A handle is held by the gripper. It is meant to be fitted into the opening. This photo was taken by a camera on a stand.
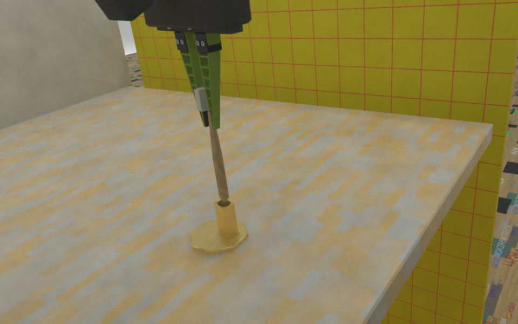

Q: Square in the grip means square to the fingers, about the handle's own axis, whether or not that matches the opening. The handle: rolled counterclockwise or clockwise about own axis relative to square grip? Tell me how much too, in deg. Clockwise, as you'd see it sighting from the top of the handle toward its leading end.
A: Can't tell exactly from this view: probably between 14 deg clockwise and 28 deg counterclockwise. A closer look or another angle would help.

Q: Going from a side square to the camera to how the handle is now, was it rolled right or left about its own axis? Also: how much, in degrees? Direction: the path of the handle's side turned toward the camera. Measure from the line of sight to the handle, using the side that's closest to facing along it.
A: Unclear from this view: somewhere between 7 deg right and 48 deg right. A closer look or another angle would help.

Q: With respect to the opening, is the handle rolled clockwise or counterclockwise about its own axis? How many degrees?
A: Unclear from this view: probably between 31 deg clockwise and 10 deg counterclockwise. A closer look or another angle would help.
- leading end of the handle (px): (224, 199)
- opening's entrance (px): (223, 203)
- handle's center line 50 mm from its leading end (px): (217, 157)
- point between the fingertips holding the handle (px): (211, 127)
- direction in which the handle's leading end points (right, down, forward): [0.11, 0.91, 0.40]
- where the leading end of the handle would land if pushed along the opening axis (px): (225, 202)
